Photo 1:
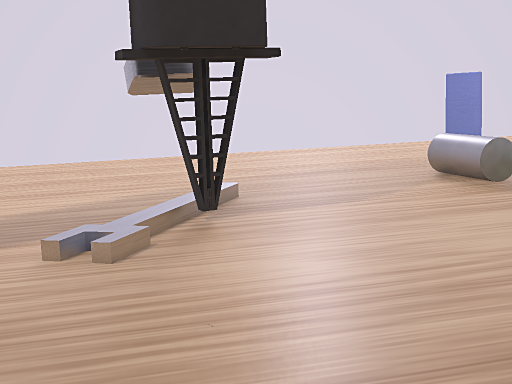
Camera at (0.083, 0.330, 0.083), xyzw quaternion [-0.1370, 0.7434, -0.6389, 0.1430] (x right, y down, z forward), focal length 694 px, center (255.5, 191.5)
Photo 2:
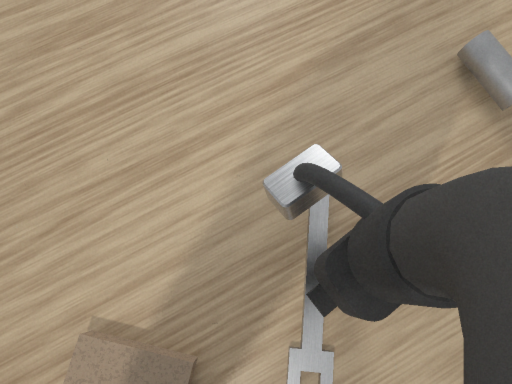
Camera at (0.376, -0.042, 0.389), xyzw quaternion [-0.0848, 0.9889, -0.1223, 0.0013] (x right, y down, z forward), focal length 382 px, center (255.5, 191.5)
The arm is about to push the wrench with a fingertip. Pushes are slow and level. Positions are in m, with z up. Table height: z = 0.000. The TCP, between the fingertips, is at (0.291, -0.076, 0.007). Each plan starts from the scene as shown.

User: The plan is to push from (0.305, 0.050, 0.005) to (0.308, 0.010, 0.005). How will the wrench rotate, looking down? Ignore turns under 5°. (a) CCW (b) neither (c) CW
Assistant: b

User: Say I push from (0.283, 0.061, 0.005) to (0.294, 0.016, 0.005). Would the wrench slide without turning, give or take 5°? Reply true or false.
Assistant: true

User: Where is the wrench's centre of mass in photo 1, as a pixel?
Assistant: (163, 216)

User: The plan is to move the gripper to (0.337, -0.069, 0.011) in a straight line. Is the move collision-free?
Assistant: No.

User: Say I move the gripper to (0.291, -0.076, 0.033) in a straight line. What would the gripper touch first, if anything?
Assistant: Nothing

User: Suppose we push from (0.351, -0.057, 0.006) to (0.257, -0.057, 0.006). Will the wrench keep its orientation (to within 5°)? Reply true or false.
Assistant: false
